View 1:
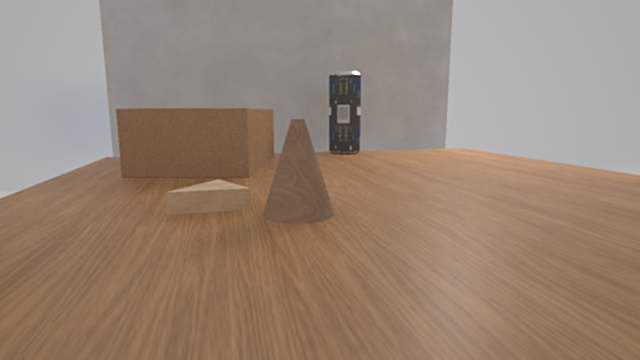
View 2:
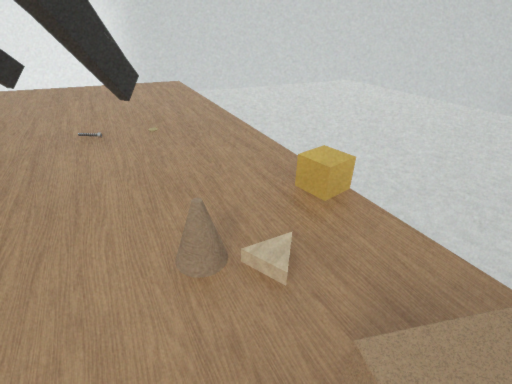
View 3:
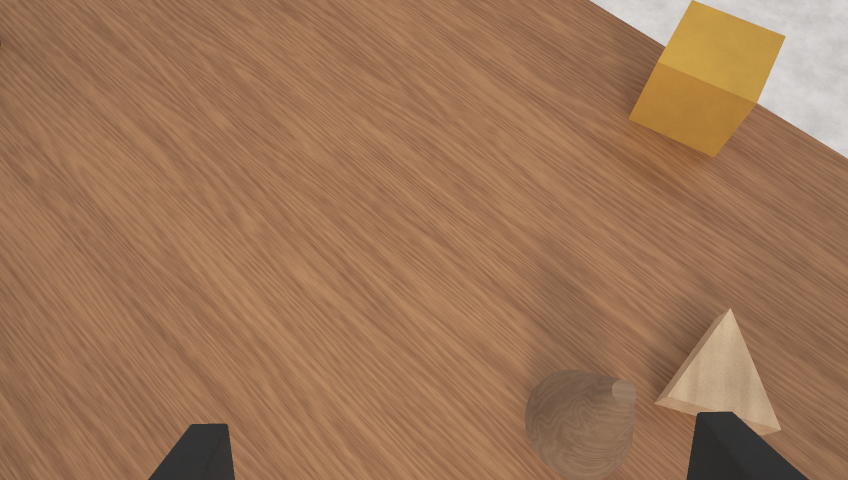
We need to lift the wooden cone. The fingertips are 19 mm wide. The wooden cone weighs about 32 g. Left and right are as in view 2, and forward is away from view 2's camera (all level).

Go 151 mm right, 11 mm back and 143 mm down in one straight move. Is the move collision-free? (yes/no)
no
